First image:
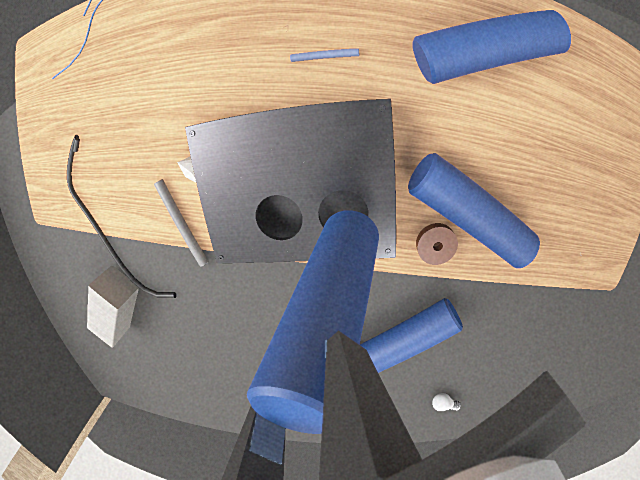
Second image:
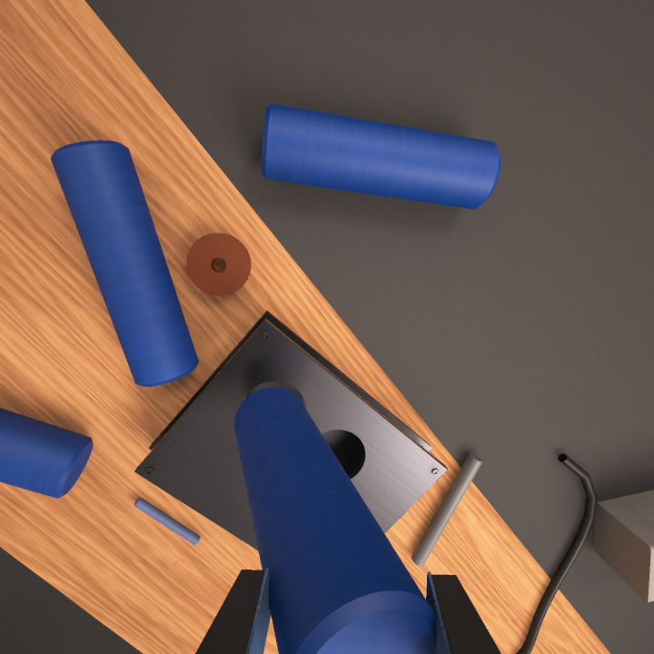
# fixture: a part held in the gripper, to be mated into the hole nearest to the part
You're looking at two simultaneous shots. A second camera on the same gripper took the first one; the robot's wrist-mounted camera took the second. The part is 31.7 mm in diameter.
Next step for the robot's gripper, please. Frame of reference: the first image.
Swing the part's back end 7.3 degrees to the right and 8.5 degrees nearer to the camera, pivoting on its tip. Shift the part 6.0 mm to the left and 2.6 mm nearer to the camera. Then push it straight in.
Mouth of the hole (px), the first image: (343, 214)
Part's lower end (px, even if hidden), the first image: (351, 233)
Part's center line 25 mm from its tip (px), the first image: (343, 259)
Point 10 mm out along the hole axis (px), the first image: (342, 220)
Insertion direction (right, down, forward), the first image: [0.12, -0.44, 0.89]
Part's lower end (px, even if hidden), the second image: (269, 418)
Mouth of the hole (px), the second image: (274, 410)
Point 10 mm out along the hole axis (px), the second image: (274, 419)
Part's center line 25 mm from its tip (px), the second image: (281, 447)
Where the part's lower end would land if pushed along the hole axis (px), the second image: (270, 399)
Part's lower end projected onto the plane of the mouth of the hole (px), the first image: (352, 219)

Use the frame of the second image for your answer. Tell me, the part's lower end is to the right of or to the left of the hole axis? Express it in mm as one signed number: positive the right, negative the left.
-2.1

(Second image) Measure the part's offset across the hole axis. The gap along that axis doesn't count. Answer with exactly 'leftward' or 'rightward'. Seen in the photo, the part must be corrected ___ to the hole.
rightward

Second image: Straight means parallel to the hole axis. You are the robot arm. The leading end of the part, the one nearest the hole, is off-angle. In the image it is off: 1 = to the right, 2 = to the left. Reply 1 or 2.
2

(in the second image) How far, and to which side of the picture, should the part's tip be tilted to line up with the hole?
11.1° to the right
